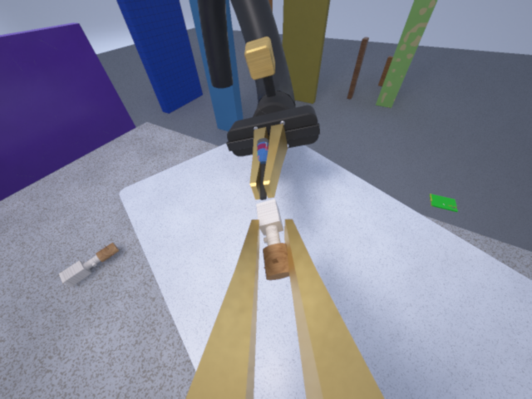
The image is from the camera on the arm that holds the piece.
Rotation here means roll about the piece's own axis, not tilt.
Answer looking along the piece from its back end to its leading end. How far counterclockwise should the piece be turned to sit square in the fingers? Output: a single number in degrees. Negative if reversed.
-15

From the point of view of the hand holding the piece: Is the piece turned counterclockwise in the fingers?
yes

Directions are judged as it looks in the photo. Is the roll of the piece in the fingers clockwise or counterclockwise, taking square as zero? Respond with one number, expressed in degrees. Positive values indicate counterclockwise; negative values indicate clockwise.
15

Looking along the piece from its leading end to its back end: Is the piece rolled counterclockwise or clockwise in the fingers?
clockwise
